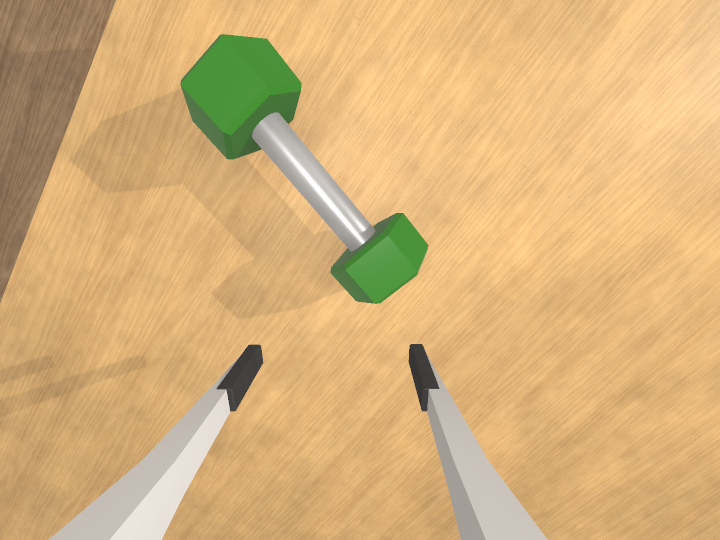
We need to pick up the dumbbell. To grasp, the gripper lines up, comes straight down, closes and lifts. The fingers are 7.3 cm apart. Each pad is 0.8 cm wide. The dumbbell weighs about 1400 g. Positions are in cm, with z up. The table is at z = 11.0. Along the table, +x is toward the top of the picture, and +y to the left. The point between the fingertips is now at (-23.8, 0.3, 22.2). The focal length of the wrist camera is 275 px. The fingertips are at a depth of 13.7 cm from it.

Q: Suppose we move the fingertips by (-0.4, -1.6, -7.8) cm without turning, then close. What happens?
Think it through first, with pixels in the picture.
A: Open fingertips: (318, 300) and (412, 300)
Their height above the table: 3.4 cm
Way in: clear.
The fingers overlap it by 1.4 cm from their tips.
They meet a corner or a slope.
That's too steep for friction to hold.
Answer: It slips out of the fingers as they lift.
